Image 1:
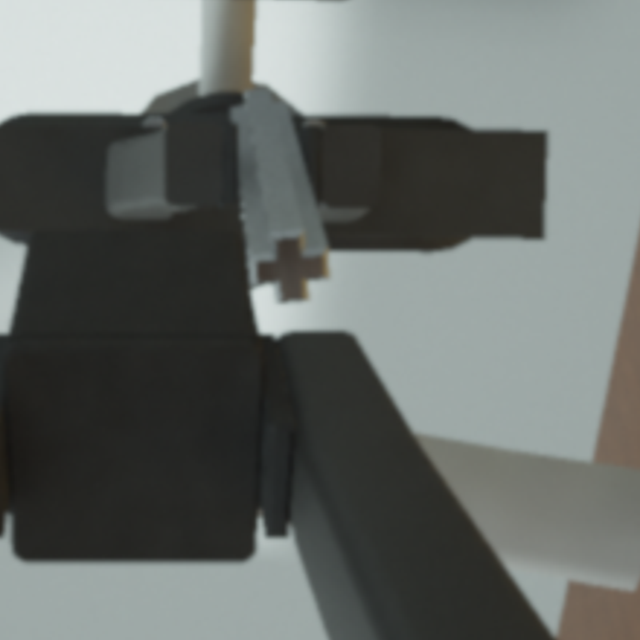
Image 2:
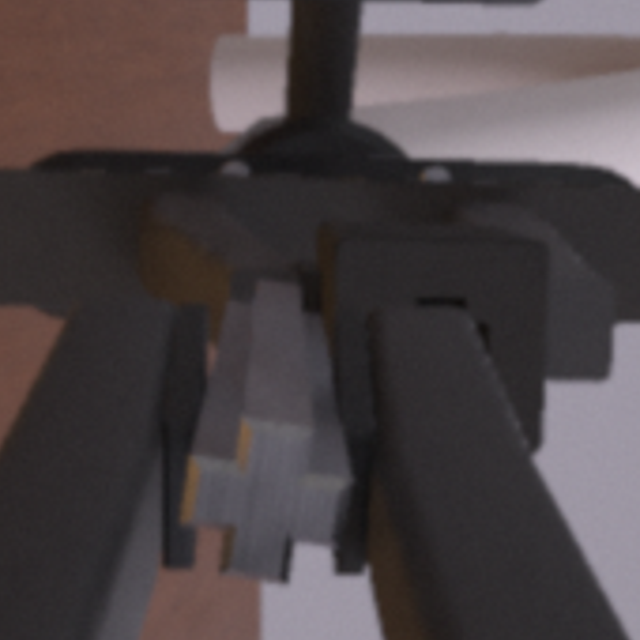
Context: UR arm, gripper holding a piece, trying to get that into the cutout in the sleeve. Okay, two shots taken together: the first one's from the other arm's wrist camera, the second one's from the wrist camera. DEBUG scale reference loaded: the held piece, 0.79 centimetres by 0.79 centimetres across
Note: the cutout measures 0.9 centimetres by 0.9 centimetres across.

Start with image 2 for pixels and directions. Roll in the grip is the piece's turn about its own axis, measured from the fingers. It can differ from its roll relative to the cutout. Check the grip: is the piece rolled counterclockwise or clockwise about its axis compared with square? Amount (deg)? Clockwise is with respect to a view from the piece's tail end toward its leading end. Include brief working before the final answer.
Across its leading end, its midline runs from (231, 320) to (310, 333)
Square in the fingers, that would run from (231, 325) to (311, 328)
So it's rolled about 7° clockwise
Final answer: clockwise, 7°

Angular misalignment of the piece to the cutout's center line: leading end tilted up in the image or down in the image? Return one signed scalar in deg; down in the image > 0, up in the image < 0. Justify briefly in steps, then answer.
Leading end at (271, 327)
50 mm back along its center line: (267, 459)
If it were straight, that would be at (305, 437)
The difference has a component of 22.5 px down in the image
At about 18.24 px/mm, that's 22.5 / 18.24 = 1.2 mm
Its tail end leans asin(1.2 / 50) = 1° that way, so its leading end points up in the image
Final answer: -1

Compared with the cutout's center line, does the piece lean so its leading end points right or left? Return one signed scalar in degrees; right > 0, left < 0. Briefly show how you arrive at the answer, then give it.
Leading end at (271, 327)
50 mm back along its center line: (267, 459)
If it were straight, that would be at (305, 437)
The difference has a component of 37.8 px left
At about 18.42 px/mm, that's 37.8 / 18.42 = 2.1 mm
Its tail end leans asin(2.1 / 50) = 2° that way, so its leading end points right
Final answer: 2

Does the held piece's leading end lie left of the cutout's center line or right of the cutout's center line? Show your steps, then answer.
Leading end at (271, 327), cutout at (439, 347)
Gap along the axis ≈ 7.9 mm
Pushed straight in, it lands at (267, 316)
Its miss has a component of 171.7 px left
Scale that way ≈ 11.09 px/mm
Offset = 171.7 / 11.09 = 15.5 mm
Final answer: left

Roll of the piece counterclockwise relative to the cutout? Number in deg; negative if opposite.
-7

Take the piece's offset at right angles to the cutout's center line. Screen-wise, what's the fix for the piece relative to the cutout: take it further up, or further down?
Take it further down on the screen.
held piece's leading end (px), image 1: (290, 269)
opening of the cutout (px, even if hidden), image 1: (134, 324)
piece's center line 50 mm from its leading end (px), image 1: (262, 133)
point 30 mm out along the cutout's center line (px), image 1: (134, 212)
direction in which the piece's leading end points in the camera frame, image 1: [-0.04, 0.38, -0.92]
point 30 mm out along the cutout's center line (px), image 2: (498, 402)
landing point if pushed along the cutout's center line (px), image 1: (299, 302)

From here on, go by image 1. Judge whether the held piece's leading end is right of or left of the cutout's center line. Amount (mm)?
right, 15.7 mm
